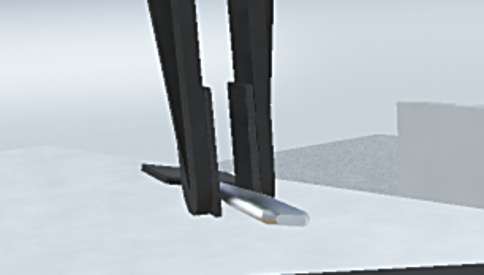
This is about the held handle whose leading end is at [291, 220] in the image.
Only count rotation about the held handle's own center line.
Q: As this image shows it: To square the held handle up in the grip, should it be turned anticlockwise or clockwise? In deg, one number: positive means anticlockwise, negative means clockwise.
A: 11
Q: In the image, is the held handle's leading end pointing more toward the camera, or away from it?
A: Toward
